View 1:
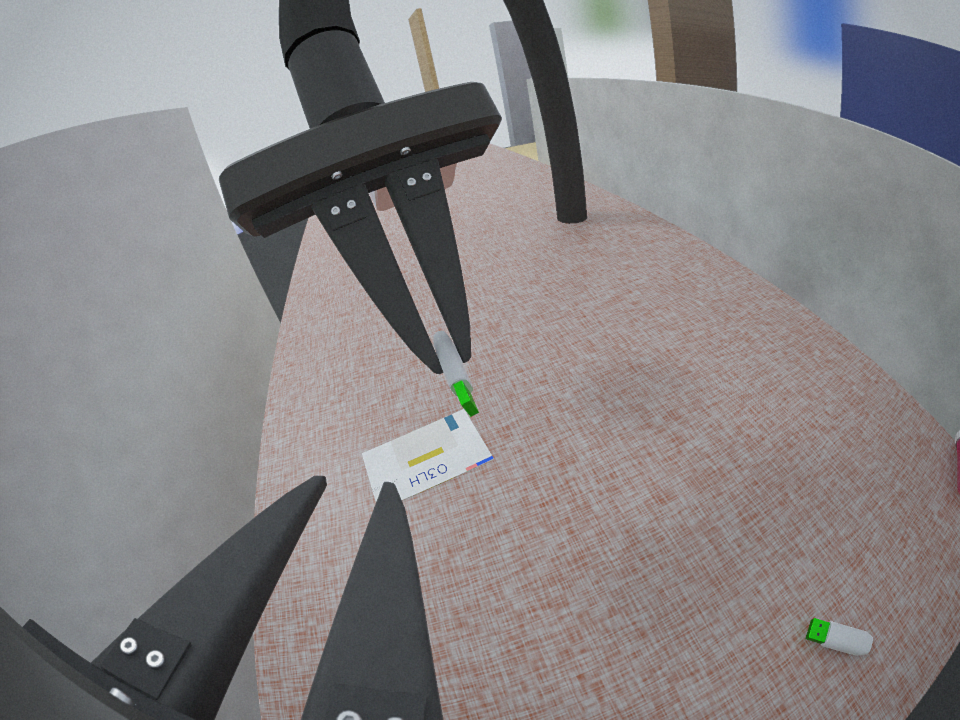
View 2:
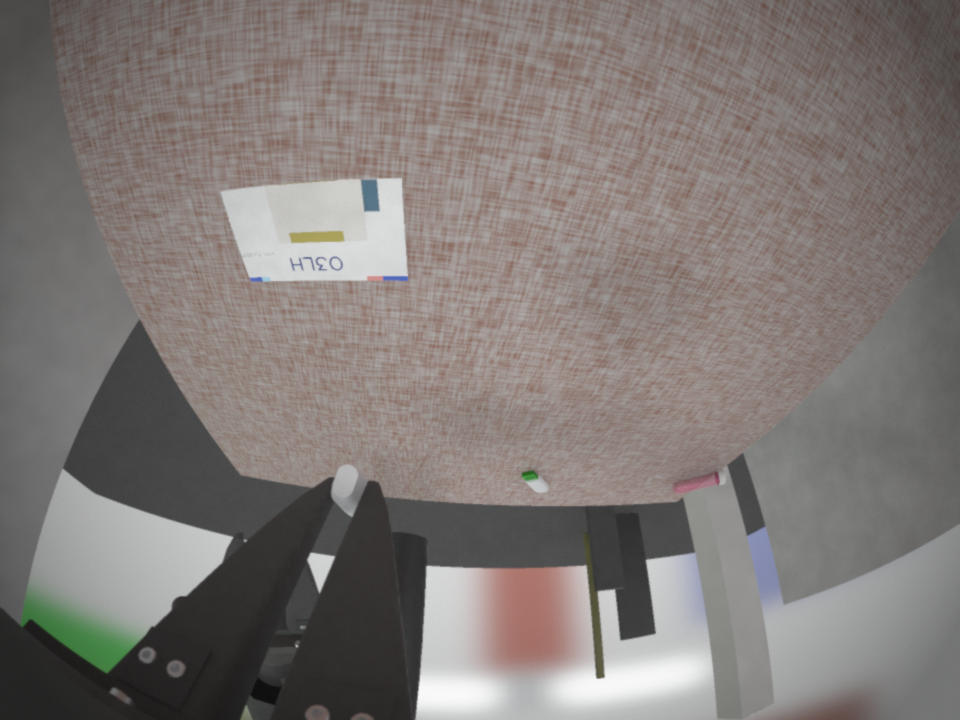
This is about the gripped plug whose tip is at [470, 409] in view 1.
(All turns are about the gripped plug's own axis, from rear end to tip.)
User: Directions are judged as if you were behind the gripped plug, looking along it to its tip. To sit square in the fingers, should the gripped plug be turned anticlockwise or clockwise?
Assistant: anticlockwise

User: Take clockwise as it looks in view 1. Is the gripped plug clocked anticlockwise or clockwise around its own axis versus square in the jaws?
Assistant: anticlockwise

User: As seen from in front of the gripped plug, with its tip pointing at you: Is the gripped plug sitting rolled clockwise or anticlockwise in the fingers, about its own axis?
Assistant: anticlockwise

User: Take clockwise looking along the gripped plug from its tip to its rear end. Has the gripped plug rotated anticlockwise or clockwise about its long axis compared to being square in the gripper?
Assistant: anticlockwise
